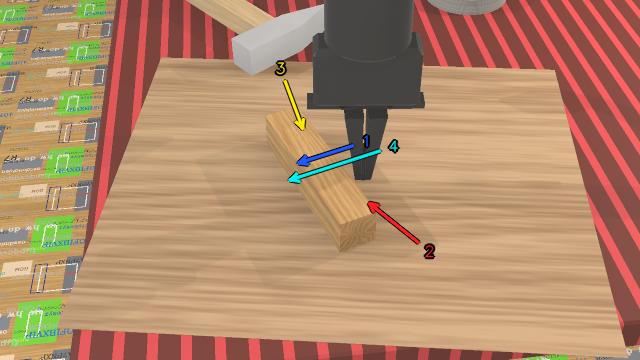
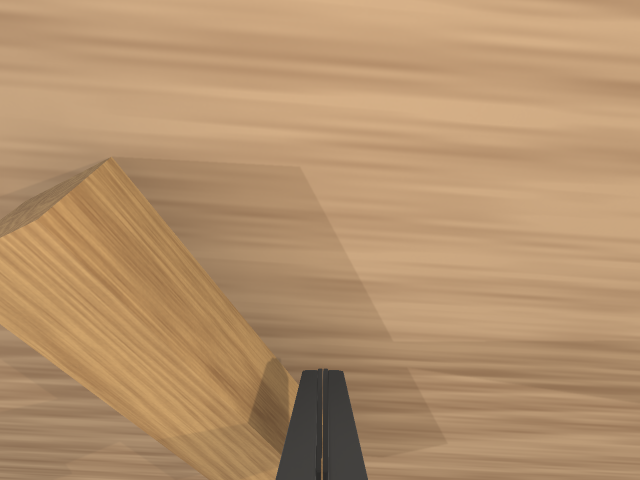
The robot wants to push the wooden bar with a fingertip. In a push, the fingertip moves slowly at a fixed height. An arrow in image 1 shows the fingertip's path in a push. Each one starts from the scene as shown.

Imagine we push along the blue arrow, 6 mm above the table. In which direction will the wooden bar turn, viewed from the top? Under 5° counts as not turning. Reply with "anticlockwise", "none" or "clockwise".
anticlockwise

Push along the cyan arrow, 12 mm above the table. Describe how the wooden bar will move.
It slides, and turns counterclockwise by about 30° (seen from above).
